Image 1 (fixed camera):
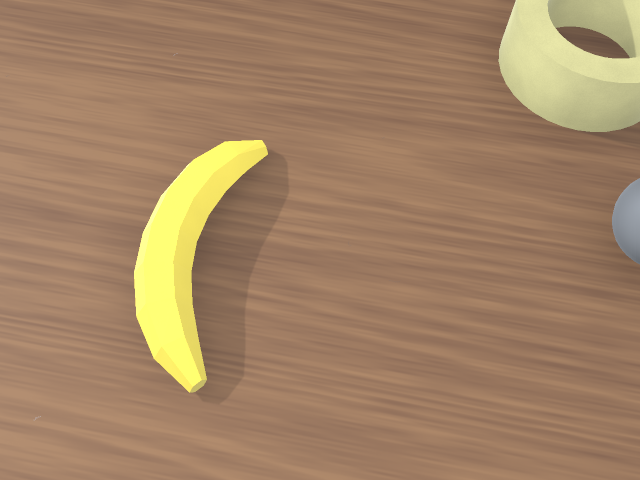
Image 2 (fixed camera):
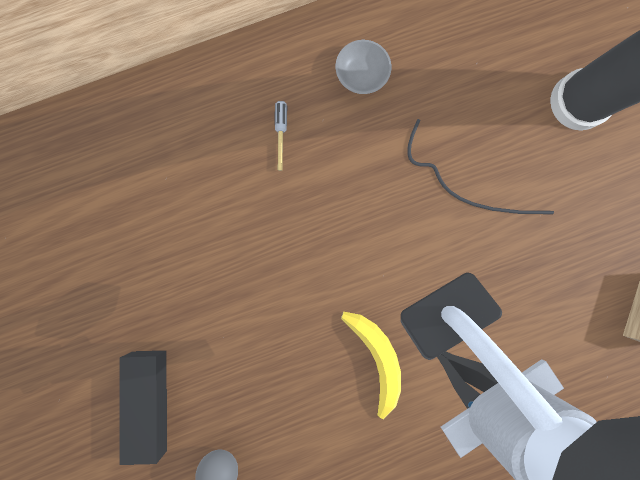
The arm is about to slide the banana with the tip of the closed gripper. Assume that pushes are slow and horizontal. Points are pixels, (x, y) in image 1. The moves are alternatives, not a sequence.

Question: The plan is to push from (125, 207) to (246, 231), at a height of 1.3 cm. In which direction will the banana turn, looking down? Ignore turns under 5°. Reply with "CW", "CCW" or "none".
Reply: CW

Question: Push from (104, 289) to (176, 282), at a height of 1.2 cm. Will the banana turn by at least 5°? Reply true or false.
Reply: true

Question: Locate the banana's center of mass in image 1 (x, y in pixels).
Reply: (184, 240)

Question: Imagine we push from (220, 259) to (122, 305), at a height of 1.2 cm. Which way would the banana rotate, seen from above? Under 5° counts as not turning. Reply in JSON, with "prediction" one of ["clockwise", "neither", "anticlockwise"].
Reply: {"prediction": "clockwise"}
